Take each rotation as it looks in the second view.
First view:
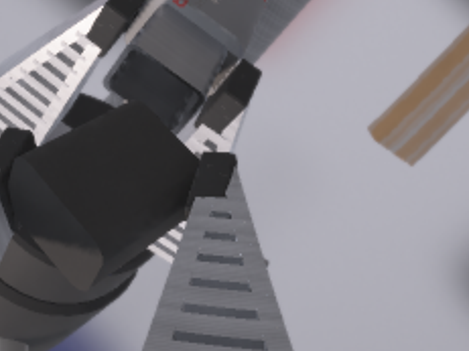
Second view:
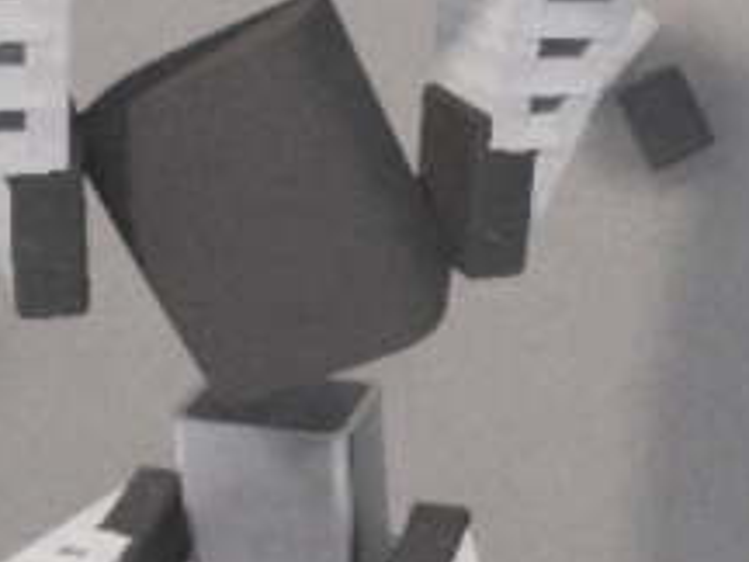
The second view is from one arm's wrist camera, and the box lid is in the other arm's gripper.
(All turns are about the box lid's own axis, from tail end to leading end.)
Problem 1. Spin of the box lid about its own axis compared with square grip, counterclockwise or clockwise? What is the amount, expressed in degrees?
clockwise, 30.6°
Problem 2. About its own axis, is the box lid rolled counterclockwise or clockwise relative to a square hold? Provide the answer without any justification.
clockwise
